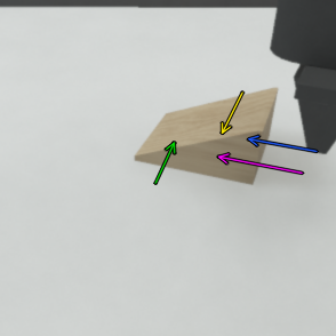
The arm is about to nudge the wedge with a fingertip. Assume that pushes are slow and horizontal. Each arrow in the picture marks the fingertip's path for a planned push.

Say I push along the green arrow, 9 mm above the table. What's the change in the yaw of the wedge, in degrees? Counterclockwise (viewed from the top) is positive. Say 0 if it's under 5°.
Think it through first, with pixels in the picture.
The push goes from [155, 183] to [174, 142].
In the picture, it goes mostly up.
The center of mass is at [221, 134].
The push's line passes left of the center of mass.
Pushing up, left of the center of mass, turns it clockwise.
Answer: -16
